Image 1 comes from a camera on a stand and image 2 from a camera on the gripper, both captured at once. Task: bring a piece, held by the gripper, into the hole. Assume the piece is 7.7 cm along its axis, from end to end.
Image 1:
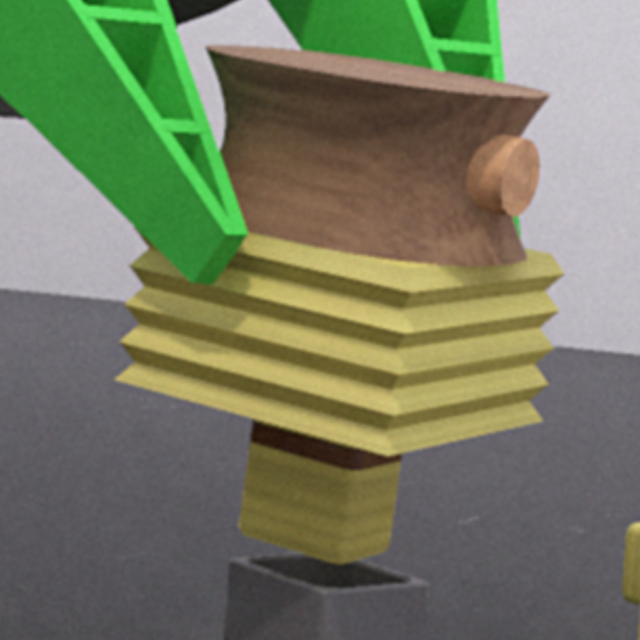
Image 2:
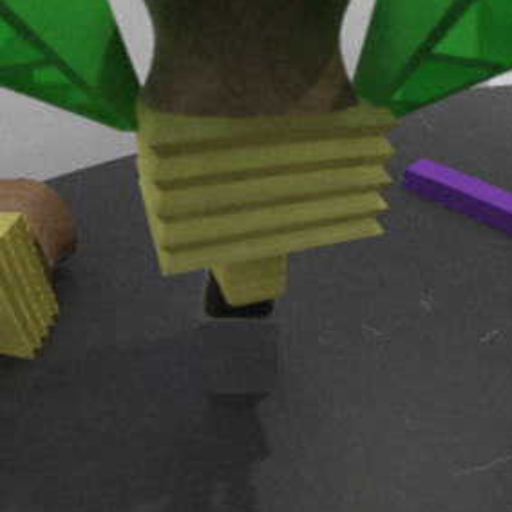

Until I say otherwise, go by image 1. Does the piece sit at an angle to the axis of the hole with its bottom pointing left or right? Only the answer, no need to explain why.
Left
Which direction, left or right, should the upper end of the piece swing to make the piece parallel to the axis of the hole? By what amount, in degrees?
Left, 3.6 deg
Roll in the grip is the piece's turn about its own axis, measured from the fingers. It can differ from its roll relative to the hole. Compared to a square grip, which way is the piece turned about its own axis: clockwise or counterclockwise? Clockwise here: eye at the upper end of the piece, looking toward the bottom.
Counterclockwise
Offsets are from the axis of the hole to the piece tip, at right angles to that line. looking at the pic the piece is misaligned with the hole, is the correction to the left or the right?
to the right
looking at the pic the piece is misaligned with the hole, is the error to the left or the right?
to the left
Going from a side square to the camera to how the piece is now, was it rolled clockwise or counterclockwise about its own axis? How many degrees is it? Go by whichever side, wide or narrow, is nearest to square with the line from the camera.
Clockwise, 31.9 deg
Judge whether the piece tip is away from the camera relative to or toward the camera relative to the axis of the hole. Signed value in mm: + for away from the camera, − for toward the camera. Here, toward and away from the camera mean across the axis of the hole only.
0
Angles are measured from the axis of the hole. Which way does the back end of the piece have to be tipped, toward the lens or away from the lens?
Away from the lens
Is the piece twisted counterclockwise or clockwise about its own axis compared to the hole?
Counterclockwise
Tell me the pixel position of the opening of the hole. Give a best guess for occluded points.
(328,570)
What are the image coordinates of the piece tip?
(313,541)
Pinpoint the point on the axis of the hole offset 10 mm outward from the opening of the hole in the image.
(332,509)
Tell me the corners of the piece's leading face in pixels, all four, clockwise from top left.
(236,532), (288,519), (389,550), (339,565)
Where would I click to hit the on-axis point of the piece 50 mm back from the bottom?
(354,239)
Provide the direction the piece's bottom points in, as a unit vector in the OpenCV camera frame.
[-0.13, 0.98, 0.15]
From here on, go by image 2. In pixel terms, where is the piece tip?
(245,280)
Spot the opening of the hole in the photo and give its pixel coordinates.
(239,286)
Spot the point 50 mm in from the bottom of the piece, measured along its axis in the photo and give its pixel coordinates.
(242,95)
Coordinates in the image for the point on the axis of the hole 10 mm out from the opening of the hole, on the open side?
(238,259)
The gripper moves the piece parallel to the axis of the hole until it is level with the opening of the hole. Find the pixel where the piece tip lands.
(246,291)
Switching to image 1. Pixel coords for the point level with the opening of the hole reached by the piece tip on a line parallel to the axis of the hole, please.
(311,568)
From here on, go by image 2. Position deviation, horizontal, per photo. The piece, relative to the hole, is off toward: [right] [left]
Right
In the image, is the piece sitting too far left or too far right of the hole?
Right
